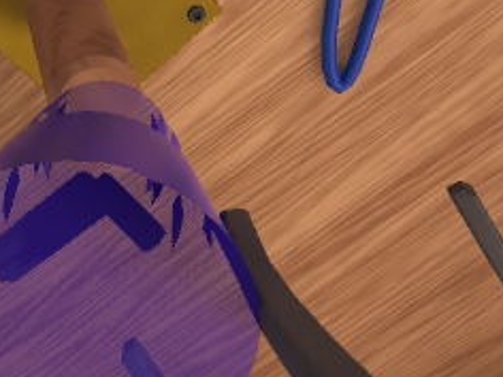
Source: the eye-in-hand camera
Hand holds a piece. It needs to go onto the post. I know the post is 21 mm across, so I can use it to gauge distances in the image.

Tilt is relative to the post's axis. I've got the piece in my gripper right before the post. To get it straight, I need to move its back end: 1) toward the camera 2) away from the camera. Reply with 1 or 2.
2
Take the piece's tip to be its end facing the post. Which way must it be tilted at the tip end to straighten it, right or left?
left
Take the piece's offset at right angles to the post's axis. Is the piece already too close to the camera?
Yes
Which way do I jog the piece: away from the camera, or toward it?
away
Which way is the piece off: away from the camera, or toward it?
toward
